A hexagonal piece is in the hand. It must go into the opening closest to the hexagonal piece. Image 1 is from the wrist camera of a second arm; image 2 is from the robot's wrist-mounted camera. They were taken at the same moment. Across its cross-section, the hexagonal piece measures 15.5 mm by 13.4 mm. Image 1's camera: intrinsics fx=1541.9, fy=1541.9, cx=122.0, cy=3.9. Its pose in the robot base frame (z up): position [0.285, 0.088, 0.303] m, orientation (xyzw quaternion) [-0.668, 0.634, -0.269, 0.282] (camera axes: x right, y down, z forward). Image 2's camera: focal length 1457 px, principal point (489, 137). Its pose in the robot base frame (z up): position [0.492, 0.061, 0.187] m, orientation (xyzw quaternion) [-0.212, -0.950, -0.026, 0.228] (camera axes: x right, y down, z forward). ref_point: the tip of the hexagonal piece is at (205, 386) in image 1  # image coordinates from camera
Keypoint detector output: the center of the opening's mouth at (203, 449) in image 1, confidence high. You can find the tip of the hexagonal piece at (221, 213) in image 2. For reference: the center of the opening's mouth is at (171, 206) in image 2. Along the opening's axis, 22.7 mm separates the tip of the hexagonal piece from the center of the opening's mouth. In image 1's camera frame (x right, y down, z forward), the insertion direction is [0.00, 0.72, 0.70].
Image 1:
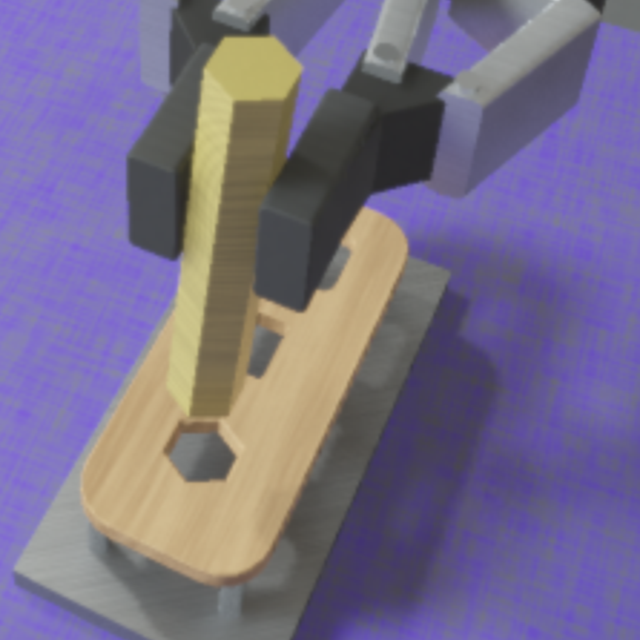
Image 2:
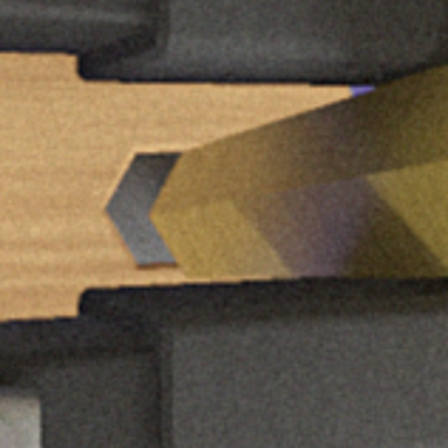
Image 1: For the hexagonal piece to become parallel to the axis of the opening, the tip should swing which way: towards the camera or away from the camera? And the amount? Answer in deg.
0 degrees

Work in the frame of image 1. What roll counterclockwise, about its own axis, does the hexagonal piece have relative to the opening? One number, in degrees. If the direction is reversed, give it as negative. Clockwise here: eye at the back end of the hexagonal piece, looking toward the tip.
0

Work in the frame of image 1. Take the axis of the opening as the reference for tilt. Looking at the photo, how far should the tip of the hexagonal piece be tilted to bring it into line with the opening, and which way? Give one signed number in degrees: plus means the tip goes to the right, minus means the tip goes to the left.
2°

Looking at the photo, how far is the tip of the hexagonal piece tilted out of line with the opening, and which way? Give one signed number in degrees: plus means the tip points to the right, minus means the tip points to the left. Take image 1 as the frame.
-2°

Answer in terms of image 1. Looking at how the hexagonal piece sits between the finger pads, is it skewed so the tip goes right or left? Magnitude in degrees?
3 degrees left
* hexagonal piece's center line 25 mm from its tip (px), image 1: (216, 314)
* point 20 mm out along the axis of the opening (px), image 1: (207, 397)
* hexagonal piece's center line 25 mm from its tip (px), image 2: (295, 201)
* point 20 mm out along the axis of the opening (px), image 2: (218, 205)
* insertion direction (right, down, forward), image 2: [-0.44, 0.05, 0.89]
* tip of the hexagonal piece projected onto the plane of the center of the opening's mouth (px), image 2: (168, 213)
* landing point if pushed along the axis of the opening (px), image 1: (201, 446)
